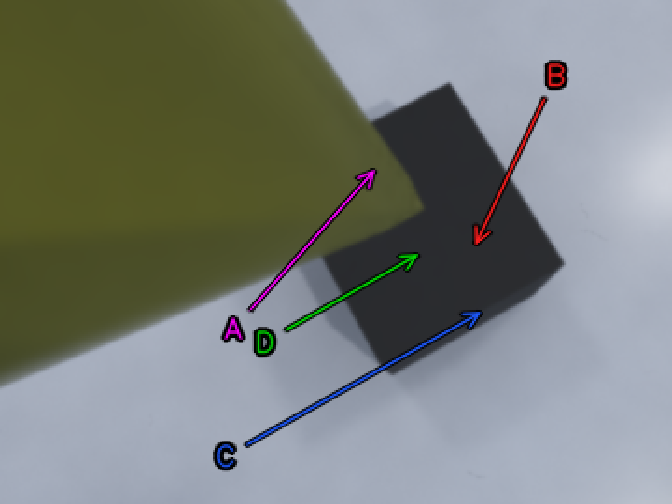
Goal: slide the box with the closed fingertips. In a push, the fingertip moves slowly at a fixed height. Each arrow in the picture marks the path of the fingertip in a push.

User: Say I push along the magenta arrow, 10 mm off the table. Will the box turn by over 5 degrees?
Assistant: Yes.
